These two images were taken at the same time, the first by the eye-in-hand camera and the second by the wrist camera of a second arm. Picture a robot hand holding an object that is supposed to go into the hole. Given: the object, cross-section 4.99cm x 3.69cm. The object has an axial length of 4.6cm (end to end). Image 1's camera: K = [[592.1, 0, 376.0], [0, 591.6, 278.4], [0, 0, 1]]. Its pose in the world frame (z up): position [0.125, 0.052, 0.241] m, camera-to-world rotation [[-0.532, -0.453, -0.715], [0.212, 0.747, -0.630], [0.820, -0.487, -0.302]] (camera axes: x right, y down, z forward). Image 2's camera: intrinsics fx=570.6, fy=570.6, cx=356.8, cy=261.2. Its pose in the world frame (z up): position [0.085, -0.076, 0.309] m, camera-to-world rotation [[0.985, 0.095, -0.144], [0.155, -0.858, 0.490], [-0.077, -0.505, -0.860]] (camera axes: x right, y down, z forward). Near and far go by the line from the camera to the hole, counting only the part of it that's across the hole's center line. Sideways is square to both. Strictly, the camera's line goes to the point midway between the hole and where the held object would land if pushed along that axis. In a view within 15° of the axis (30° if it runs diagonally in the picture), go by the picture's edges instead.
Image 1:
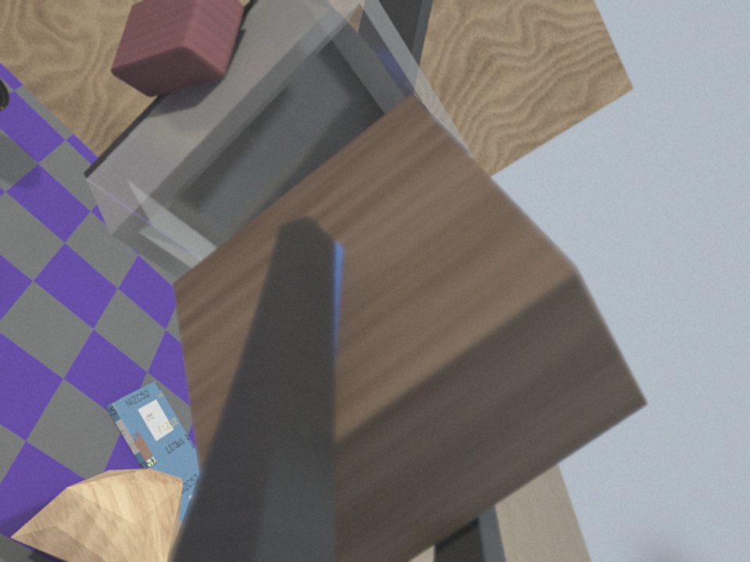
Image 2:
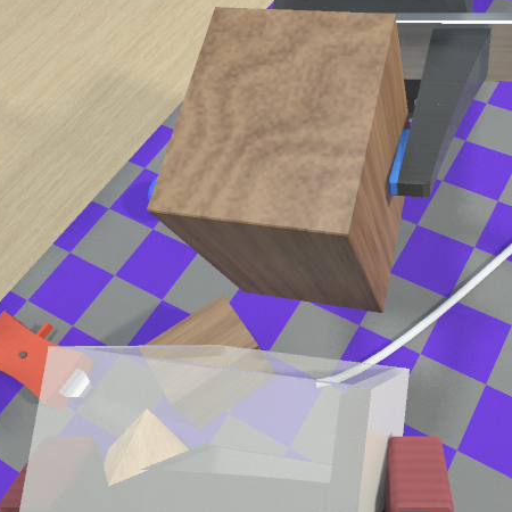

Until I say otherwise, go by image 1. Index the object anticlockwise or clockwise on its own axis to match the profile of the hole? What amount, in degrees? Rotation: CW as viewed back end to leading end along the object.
anticlockwise, 1°
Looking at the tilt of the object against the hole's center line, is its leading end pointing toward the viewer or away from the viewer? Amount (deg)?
away, 3°
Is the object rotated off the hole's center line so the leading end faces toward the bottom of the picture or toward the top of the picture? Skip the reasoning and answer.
up
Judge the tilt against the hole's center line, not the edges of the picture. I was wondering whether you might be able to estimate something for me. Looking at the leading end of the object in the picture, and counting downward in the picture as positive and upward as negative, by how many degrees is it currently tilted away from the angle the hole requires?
-12°
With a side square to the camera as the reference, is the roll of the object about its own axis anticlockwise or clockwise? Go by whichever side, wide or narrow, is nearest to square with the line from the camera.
anticlockwise
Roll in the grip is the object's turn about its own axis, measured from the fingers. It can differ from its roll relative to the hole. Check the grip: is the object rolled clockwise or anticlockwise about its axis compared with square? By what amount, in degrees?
0°
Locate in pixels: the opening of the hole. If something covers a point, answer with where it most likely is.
(318, 189)
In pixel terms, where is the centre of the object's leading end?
(348, 253)
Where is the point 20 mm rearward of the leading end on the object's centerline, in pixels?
(386, 327)
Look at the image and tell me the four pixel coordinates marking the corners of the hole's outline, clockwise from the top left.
(357, 20), (448, 158), (288, 323), (154, 229)
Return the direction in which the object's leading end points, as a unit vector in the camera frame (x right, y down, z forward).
[-0.33, -0.61, 0.72]
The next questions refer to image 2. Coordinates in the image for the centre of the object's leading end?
(283, 270)
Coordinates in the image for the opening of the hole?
(270, 360)
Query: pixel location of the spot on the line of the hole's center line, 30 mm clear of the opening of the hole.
(290, 211)
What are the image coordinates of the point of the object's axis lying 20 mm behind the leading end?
(304, 185)
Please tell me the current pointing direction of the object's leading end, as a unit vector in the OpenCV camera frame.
[-0.19, 0.93, -0.31]
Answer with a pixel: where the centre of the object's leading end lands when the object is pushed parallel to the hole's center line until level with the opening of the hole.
(272, 358)
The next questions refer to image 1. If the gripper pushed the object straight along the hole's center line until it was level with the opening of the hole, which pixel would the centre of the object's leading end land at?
(305, 211)
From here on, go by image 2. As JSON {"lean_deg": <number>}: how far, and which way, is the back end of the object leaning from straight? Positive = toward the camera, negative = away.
{"lean_deg": -10}
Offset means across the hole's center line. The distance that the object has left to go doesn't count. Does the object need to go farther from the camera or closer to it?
Closer to the camera, by 5.3 mm.
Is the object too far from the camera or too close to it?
Too far from the camera, by 5.3 mm.
